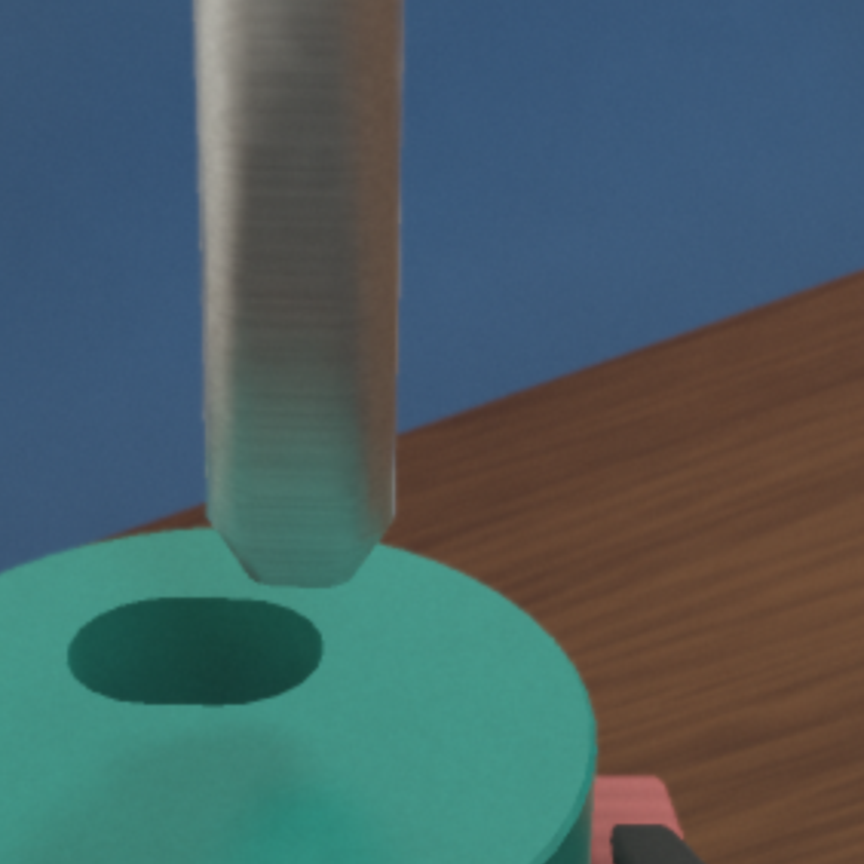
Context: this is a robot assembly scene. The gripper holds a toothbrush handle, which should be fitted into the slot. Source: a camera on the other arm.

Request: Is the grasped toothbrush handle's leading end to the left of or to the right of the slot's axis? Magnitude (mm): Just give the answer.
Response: Right, 6.9 mm

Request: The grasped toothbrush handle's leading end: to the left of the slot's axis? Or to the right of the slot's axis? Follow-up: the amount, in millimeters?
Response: Right, 6.9 mm

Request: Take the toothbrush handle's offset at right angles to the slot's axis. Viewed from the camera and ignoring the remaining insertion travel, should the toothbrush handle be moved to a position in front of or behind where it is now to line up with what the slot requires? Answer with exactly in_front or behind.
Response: behind

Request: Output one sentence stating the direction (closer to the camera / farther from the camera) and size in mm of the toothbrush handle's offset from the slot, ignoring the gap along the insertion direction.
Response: The toothbrush handle is 5.8 mm closer to the camera.
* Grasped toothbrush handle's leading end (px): (300, 568)

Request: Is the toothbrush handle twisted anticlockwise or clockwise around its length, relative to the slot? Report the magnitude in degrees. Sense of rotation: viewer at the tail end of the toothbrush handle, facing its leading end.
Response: 0.0°
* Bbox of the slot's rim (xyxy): [67, 597, 322, 705]
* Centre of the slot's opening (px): (195, 648)
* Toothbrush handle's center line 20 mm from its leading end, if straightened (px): (295, 262)
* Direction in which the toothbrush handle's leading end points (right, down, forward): [-0.01, 0.93, 0.36]

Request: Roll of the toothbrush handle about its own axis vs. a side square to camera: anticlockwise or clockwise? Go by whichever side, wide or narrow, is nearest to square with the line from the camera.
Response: Clockwise
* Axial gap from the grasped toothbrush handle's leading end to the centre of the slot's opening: 9.0 mm

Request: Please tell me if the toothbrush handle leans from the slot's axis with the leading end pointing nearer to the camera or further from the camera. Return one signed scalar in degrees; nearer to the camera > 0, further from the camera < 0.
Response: -1.2

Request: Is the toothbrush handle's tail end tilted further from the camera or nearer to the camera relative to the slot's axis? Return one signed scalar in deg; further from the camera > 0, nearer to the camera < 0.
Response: -1.2
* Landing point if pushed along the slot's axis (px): (302, 693)
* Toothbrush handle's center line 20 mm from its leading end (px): (299, 265)
